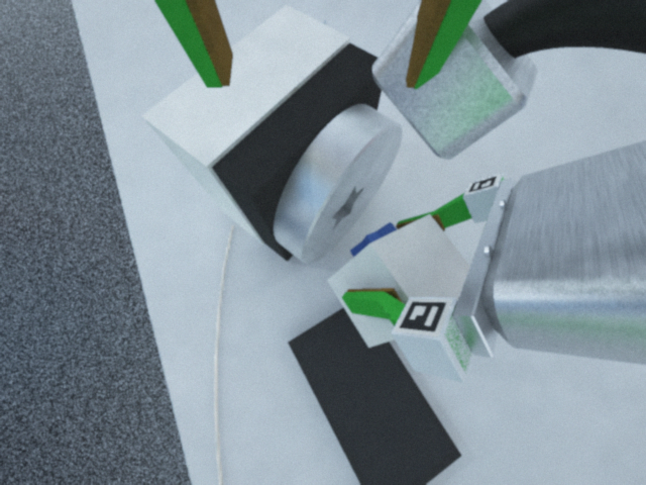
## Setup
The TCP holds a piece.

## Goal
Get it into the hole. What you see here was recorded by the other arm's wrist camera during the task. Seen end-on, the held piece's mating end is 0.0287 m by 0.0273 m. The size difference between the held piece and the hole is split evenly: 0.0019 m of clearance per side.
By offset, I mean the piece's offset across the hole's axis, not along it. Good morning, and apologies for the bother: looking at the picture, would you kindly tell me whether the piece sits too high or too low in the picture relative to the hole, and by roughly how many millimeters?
Too low, by 5.9 mm
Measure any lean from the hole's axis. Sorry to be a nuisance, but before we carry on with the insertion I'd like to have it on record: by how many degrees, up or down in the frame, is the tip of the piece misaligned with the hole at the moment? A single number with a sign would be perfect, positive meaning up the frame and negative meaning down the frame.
+19°
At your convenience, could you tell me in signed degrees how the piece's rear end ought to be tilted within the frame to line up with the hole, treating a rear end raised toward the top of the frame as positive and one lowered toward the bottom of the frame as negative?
+19°
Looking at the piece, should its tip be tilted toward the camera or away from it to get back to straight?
toward
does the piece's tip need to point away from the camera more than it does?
no
